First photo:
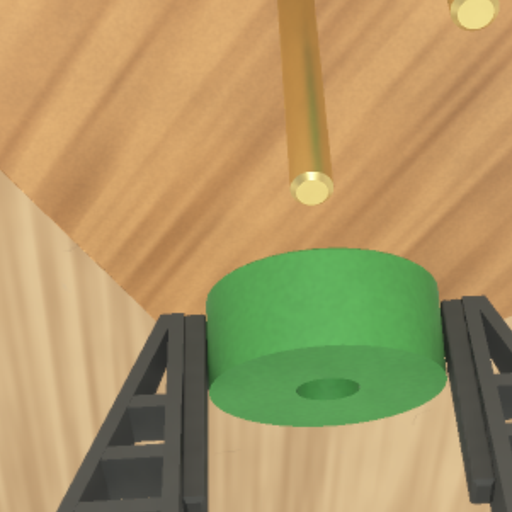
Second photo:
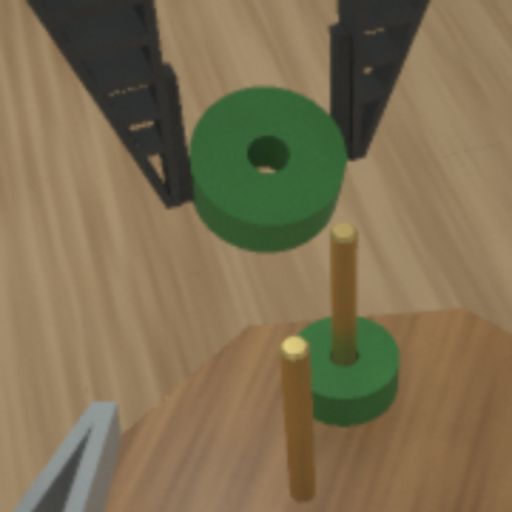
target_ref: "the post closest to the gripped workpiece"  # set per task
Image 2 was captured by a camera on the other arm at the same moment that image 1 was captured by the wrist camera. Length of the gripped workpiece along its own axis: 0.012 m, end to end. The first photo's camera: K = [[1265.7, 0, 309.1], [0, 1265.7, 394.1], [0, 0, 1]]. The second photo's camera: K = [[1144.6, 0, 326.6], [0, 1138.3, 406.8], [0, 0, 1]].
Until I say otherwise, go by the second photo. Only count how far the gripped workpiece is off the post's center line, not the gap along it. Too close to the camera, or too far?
Too far.
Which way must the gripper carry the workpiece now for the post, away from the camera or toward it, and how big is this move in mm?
Toward the camera, 10.8 mm.
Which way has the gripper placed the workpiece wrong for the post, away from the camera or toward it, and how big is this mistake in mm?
Away from the camera, 10.8 mm.
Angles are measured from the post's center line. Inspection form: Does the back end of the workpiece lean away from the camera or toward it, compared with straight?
The back end leans 21° toward the camera.
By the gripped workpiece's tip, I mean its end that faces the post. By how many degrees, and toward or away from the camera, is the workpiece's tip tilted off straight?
21 degrees, away from the camera.
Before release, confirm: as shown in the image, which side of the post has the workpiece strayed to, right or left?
Left
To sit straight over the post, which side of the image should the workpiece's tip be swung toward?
Right
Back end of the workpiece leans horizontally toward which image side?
Right
